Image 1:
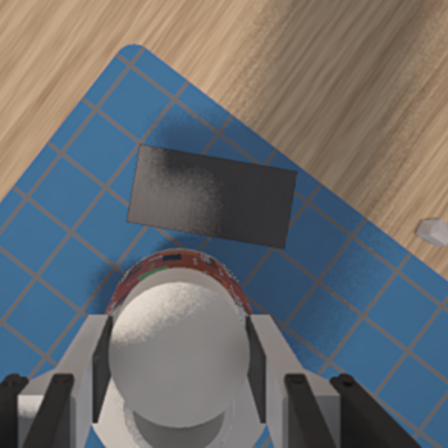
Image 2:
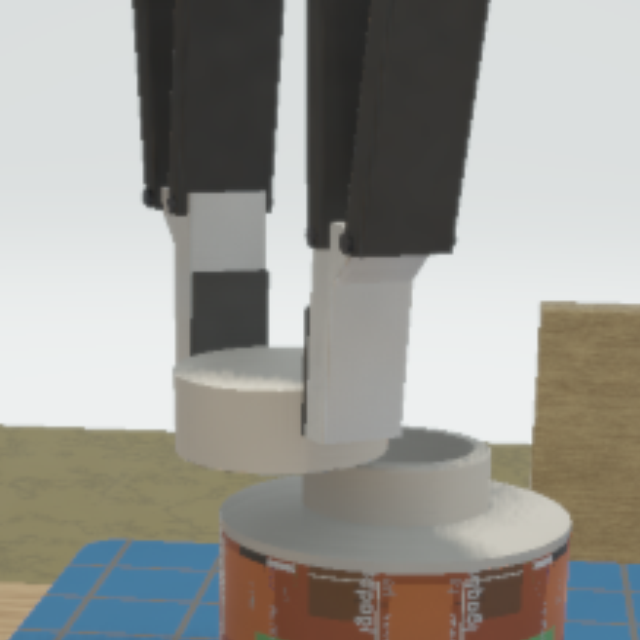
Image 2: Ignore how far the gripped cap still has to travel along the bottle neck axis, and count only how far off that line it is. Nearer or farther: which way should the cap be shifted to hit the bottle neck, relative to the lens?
Farther
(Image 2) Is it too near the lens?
Yes
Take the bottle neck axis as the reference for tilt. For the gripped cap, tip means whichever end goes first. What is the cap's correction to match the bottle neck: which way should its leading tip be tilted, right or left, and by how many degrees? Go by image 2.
Left, 2 degrees
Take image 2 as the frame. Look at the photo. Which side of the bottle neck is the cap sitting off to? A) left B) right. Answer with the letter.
A
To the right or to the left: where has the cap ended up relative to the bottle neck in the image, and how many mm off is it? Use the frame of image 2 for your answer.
To the left, 31.3 mm
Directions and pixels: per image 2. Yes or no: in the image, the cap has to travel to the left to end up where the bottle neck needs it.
No
